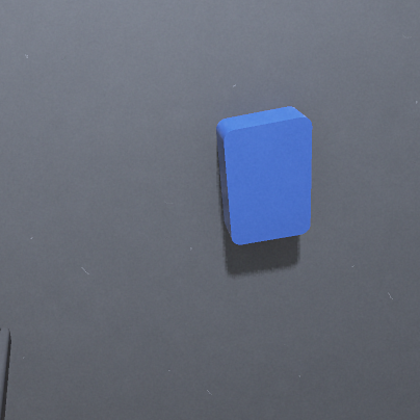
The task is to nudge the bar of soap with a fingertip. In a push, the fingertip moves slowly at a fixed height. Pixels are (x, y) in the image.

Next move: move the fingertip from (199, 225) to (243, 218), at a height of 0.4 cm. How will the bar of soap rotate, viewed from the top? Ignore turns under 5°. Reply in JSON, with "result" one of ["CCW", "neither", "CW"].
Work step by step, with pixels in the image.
In the image, it goes mostly right.
The center of mass is at (264, 178). Projected to the push's height, it's at (260, 173).
The push's line passes below the center of mass.
Pushing right, below the center of mass, turns it counterclockwise.
Answer: {"result": "CCW"}
